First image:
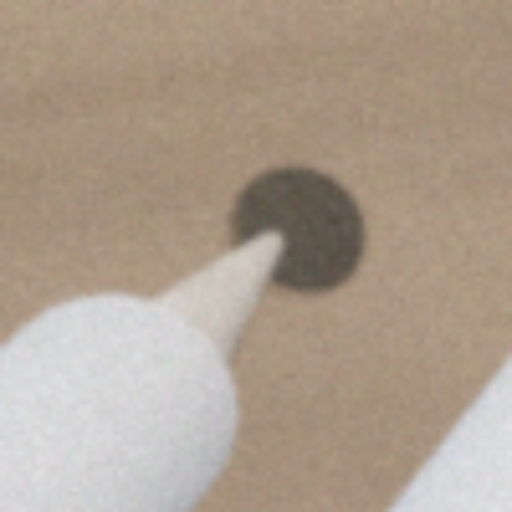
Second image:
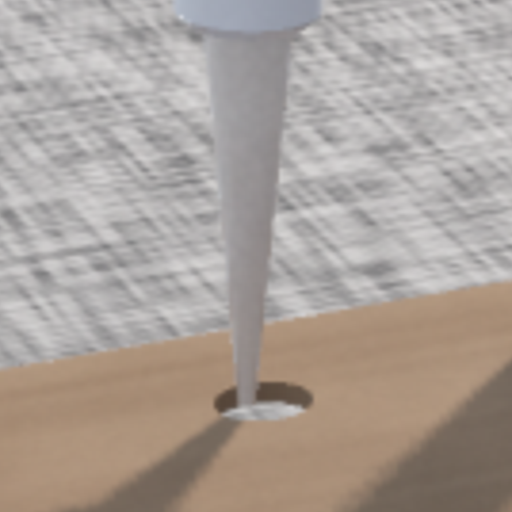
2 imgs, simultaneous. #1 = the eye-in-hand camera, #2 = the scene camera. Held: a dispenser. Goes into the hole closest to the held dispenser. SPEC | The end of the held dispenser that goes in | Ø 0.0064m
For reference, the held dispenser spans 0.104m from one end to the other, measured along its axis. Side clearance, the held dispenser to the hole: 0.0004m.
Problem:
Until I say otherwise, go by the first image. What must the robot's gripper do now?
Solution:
Tilt the dispenser's back end 4 degrees left, pivoting on its leading end. Shift the dispenser 1.3 mm right and 0.5 mm up in the image. Then push it straight in.
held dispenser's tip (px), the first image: (271, 244)
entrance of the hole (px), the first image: (296, 233)
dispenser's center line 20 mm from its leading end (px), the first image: (172, 349)
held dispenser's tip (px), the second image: (246, 403)
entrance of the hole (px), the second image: (263, 401)
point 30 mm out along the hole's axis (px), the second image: (239, 0)
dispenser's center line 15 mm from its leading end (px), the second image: (247, 205)
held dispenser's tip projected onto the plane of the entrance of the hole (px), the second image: (246, 405)
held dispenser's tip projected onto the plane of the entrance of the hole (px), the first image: (272, 243)

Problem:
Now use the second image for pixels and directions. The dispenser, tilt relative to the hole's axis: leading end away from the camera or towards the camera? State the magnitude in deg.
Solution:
1 degree towards
